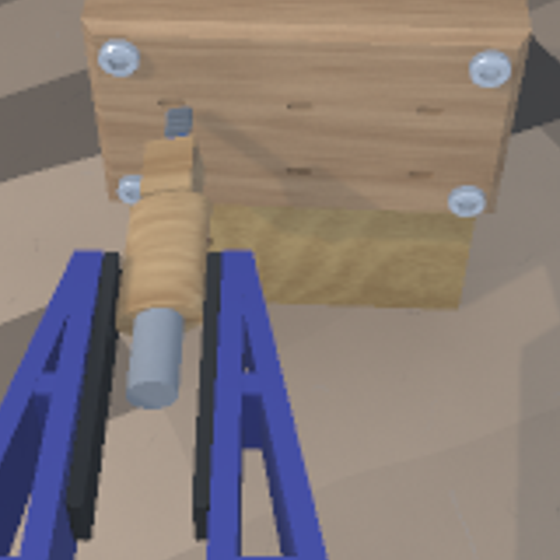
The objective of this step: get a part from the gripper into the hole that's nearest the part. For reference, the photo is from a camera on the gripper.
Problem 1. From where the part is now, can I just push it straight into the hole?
Not yet. Tilt the part's tail end 5 deg away from the camera, pivoting on its tip. Twist it 11 deg clockwise, as seen from its tail end. Move the part 1.4 mm left and 0.9 mm away from the camera. Then push it straight in.
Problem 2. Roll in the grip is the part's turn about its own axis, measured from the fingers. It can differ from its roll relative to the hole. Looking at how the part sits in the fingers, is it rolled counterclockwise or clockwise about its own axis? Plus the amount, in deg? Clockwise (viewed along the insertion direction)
Hard to tell from this view: probably between 15 deg clockwise and 28 deg counterclockwise. A closer look or another angle would help.
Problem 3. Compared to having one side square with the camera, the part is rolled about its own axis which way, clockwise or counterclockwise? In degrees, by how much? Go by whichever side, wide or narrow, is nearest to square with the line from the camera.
Unclear from this view: probably between 16 deg clockwise and 27 deg counterclockwise. I'd look again from closer, or from another side.
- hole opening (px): [172, 103]
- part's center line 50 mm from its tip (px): [154, 369]
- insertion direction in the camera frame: [0.05, -0.71, 0.70]
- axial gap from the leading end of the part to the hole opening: 2.4 mm
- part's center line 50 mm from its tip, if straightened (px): [137, 388]
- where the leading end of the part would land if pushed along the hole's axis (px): [181, 100]
